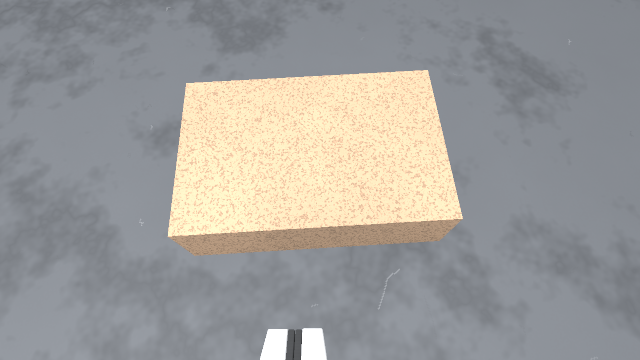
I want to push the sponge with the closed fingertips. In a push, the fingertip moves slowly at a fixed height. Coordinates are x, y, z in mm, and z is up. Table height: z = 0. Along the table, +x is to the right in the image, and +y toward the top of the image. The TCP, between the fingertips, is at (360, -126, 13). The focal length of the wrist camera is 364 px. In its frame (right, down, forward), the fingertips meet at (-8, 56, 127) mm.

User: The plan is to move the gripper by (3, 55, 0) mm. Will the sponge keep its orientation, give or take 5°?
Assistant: Yes.

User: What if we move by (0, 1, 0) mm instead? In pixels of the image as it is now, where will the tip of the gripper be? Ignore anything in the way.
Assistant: (296, 337)

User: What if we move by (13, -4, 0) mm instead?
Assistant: (334, 352)
